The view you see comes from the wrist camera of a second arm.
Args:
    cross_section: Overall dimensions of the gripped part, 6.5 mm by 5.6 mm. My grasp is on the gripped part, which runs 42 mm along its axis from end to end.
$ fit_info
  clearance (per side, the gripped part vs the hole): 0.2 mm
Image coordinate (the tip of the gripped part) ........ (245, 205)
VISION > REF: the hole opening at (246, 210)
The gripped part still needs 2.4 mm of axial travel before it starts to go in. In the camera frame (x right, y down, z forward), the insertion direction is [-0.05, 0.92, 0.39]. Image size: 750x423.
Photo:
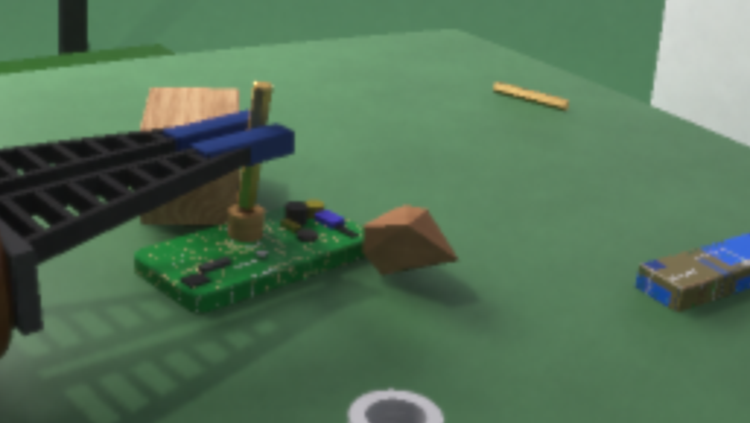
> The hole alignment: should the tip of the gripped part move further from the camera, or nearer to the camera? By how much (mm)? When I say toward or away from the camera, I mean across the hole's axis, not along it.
Can't tell exactly from this view: somewhere between 1.0 mm nearer and 10.0 mm further. A closer look or another angle would help.
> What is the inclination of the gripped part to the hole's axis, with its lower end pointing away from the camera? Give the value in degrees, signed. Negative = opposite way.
3
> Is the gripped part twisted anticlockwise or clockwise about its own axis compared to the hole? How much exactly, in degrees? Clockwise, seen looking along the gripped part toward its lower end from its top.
Unclear from this view: somewhere between 29° clockwise and 40° anticlockwise. A closer look or another angle would help.
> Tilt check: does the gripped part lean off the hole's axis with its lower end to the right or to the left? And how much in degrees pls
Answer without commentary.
6° left
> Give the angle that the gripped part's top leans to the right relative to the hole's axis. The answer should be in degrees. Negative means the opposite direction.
6
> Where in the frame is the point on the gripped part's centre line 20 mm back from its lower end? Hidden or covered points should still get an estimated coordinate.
(253, 149)
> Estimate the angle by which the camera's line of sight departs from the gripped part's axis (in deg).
64
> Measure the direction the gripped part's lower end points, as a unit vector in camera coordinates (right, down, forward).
[-0.16, 0.89, 0.43]
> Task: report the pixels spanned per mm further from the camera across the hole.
1.2
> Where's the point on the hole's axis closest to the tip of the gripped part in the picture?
(246, 203)
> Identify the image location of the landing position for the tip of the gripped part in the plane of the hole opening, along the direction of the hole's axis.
(245, 212)
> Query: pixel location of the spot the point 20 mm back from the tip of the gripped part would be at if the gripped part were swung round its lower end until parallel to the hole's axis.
(247, 147)
